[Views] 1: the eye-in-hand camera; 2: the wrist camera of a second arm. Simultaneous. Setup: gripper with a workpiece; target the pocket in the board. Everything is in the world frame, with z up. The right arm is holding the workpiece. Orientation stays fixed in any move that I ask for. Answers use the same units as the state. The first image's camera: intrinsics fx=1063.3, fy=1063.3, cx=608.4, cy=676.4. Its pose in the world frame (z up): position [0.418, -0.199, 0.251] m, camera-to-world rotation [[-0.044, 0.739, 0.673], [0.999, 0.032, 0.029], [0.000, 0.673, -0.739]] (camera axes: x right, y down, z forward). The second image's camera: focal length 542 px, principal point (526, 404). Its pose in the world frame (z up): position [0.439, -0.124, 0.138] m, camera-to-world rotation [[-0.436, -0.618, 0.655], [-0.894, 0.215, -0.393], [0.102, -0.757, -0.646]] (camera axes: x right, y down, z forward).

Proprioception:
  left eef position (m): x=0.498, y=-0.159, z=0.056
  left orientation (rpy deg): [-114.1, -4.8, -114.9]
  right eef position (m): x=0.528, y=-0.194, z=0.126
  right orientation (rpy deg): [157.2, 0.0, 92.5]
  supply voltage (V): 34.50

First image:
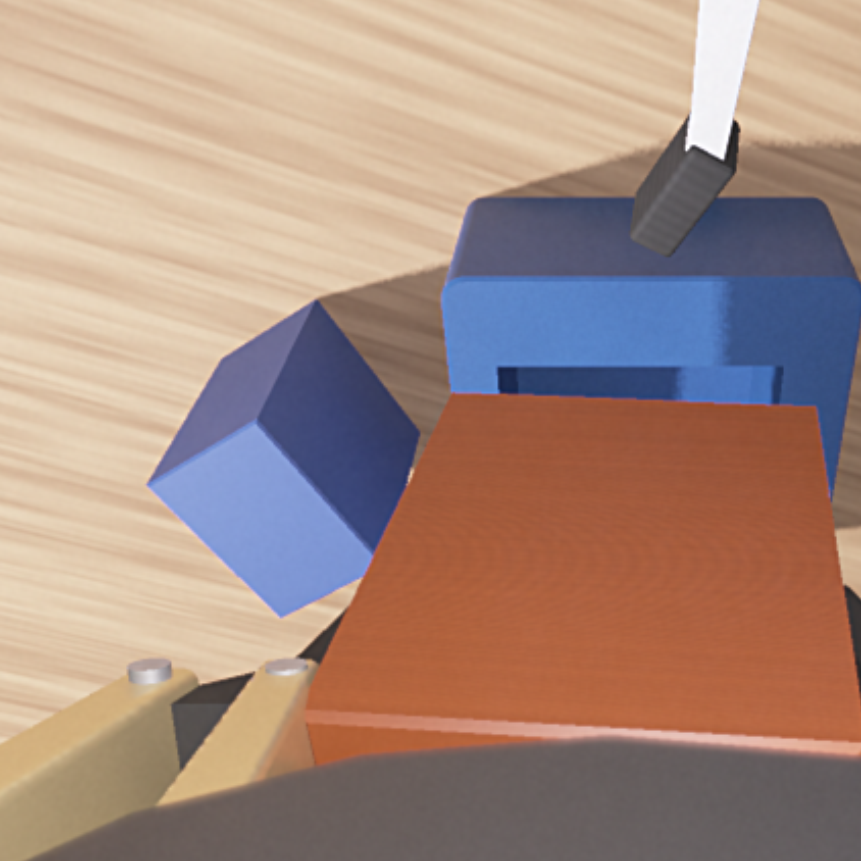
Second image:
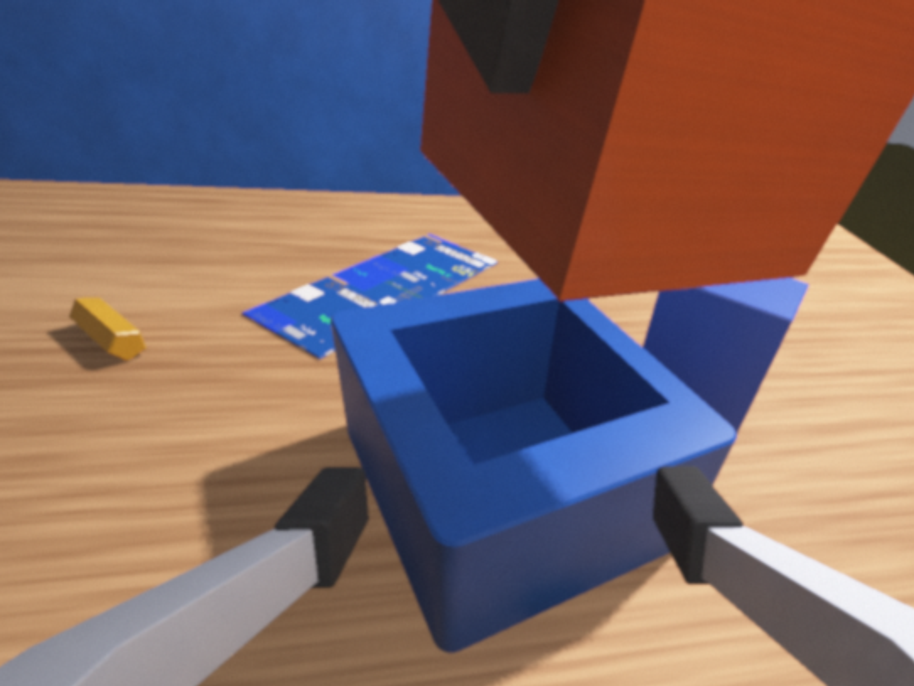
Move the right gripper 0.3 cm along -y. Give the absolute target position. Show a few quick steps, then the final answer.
Now at x=0.528, y=-0.194, z=0.126
Move by x=0.000, y=-0.003, z=0.000
x: 0.528 + 0.000 = 0.528
y: -0.194 - 0.003 = -0.197
z: 0.126 + 0.000 = 0.126
Answer: x=0.528, y=-0.197, z=0.126

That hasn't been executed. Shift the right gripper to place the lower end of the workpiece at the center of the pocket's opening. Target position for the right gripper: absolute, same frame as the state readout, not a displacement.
x=0.547, y=-0.190, z=0.076
